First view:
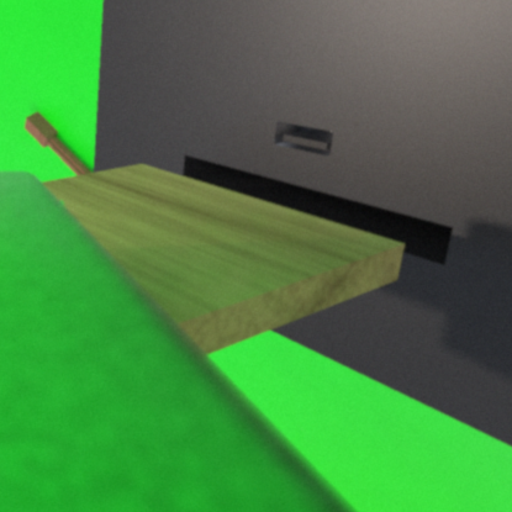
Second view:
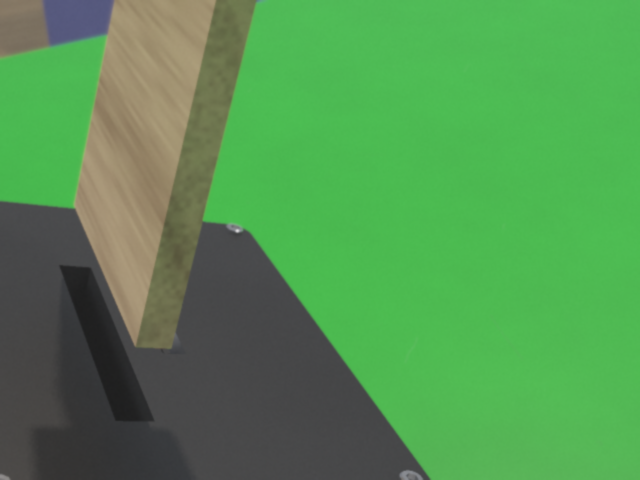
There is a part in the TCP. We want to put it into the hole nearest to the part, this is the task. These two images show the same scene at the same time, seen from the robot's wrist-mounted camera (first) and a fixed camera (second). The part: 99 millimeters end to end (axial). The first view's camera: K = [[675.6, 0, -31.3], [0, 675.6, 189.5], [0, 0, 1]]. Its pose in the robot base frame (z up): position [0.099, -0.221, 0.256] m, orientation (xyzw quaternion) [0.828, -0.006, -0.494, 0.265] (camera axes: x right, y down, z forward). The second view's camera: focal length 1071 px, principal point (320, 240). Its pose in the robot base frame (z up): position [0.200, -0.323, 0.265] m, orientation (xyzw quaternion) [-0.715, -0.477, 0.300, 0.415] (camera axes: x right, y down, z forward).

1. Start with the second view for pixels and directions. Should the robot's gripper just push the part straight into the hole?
Yes. It's lined up and straight, so guide it straight in.
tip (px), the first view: (248, 211)
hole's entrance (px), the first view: (293, 200)
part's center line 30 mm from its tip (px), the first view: (136, 240)
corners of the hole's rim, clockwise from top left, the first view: (184, 154), (453, 227), (444, 265), (182, 182)
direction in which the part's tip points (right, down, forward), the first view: [0.86, -0.15, 0.49]
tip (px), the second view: (117, 269)
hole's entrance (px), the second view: (101, 334)
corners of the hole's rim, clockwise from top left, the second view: (58, 264), (90, 267), (155, 421), (115, 421)
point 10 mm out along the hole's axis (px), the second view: (111, 290)
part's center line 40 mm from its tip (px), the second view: (160, 71)
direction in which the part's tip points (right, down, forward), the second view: [-0.26, 0.90, 0.36]
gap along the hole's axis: 14 mm
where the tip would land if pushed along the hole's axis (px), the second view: (102, 334)
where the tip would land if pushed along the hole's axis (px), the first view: (293, 200)
